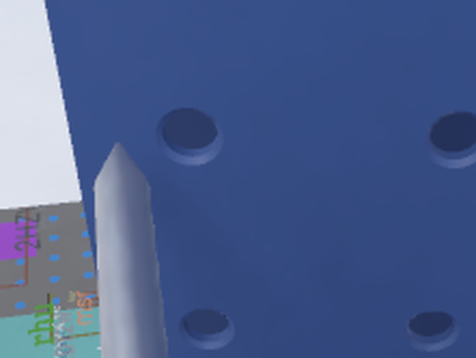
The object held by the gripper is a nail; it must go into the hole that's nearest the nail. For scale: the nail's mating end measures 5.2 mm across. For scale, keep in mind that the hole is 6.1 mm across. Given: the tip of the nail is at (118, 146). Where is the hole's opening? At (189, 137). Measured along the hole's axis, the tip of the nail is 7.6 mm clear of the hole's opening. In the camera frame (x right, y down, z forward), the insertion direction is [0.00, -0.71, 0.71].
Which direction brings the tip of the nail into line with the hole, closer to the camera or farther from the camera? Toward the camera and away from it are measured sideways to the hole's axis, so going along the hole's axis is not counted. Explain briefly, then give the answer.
Tip at (118, 146), hole at (189, 137)
Gap along the axis ≈ 7.6 mm
Pushed straight in, it lands at (128, 106)
Its miss has a component of 16.1 px closer to the camera
Scale that way ≈ 7.77 px/mm
Offset = 16.1 / 7.77 = 2.1 mm
Answer: Farther
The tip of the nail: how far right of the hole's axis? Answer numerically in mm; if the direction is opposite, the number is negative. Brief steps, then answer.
Tip at (118, 146), hole at (189, 137)
Gap along the axis ≈ 7.6 mm
Pushed straight in, it lands at (128, 106)
Its miss has a component of 66.0 px left
Scale that way ≈ 9.34 px/mm
Offset = 66.0 / 9.34 = 7.1 mm
Answer: -7.1
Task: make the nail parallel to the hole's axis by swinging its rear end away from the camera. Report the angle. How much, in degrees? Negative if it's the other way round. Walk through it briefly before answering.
If it were straight, the nail would be seen about 35° from end-on
It's seen about 31° from end-on
Its rear end leans 35 - 31 = 4° closer to the camera, so its tip points farther from the camera
Answer: 4
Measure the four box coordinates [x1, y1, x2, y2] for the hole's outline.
[161, 113, 217, 160]
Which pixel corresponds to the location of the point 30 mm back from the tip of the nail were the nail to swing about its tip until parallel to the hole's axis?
(66, 357)
